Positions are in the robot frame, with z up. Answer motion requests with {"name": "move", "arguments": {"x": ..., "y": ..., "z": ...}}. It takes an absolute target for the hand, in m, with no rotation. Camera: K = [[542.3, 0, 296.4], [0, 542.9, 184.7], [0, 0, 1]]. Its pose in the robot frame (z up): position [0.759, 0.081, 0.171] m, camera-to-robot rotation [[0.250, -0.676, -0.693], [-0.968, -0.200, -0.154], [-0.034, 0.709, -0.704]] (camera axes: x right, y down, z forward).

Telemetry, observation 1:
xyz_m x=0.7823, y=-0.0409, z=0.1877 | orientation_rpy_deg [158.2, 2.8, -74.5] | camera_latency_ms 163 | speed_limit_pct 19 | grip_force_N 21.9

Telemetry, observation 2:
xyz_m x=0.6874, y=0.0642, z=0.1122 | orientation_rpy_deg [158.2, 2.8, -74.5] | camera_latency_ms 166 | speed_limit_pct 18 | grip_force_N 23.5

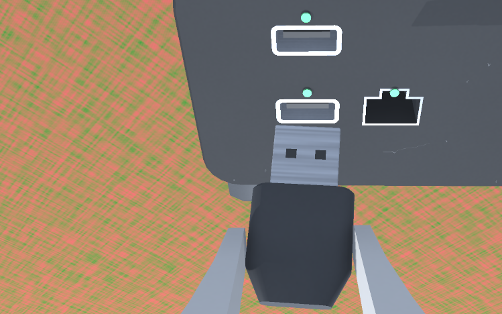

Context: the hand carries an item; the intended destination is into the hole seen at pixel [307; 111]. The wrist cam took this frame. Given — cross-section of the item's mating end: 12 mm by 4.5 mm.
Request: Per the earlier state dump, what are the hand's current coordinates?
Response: x=0.6874, y=0.0642, z=0.1122

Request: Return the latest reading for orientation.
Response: [158.2, 2.8, -74.5]

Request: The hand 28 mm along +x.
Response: {"name": "move", "arguments": {"x": 0.7154, "y": 0.0642, "z": 0.1122}}

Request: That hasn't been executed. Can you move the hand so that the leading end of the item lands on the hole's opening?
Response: {"name": "move", "arguments": {"x": 0.6766, "y": 0.0618, "z": 0.0918}}
